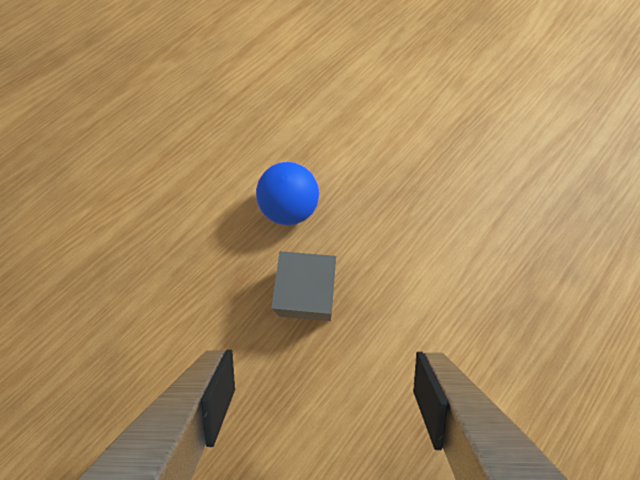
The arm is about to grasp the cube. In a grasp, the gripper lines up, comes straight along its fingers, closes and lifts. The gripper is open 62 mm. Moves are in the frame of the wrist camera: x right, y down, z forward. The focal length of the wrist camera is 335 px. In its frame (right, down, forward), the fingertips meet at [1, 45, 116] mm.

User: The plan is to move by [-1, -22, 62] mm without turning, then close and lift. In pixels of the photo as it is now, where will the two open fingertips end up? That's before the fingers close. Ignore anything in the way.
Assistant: [262, 283] and [379, 284]

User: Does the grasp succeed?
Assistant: Yes.
